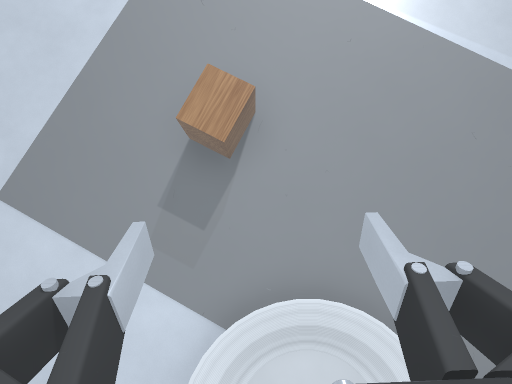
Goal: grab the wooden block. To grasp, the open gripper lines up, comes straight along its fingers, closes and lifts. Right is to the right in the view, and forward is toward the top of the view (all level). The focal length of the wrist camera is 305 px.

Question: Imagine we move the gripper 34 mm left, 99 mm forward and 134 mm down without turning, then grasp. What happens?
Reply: It's held firmly, and lifts cleanly.

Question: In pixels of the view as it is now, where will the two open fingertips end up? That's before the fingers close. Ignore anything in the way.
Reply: (168, 131) and (270, 127)
